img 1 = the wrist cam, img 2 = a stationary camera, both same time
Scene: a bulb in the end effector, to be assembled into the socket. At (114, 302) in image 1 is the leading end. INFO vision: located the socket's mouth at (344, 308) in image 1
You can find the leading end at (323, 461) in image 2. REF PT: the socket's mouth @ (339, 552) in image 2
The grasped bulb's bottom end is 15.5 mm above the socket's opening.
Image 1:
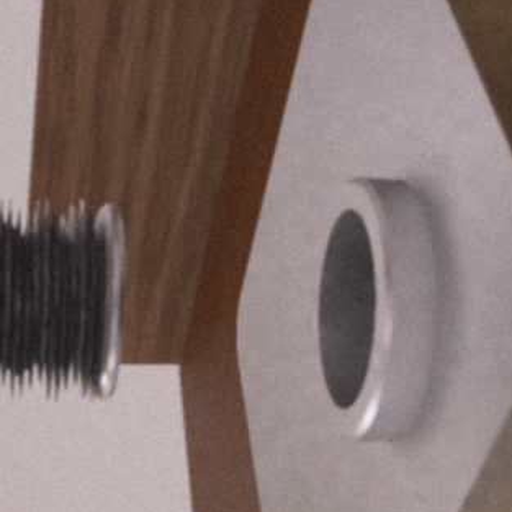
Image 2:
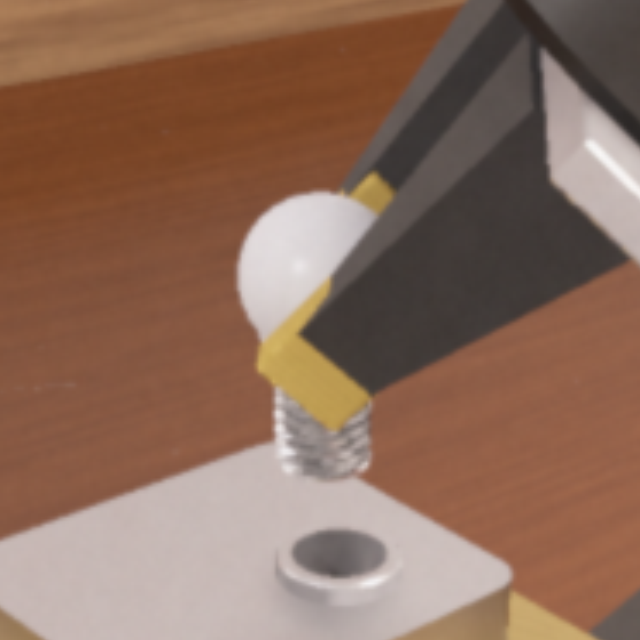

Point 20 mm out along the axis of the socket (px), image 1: (45, 299)
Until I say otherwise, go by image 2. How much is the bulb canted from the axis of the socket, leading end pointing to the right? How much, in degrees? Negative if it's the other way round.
0
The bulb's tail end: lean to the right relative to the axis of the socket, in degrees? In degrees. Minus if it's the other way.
0
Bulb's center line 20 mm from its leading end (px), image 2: (323, 337)
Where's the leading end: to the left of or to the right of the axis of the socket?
Left
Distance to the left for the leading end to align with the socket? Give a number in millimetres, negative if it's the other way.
-2.5
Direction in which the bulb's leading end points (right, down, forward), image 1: [0.90, 0.04, 0.43]
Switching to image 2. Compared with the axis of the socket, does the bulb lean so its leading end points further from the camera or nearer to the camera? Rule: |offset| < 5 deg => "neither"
neither
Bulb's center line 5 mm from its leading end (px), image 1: (35, 299)
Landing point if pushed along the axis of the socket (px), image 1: (335, 308)
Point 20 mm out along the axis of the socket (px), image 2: (340, 435)
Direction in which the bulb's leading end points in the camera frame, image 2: [-0.09, 0.82, 0.56]
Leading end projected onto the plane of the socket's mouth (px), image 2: (323, 552)
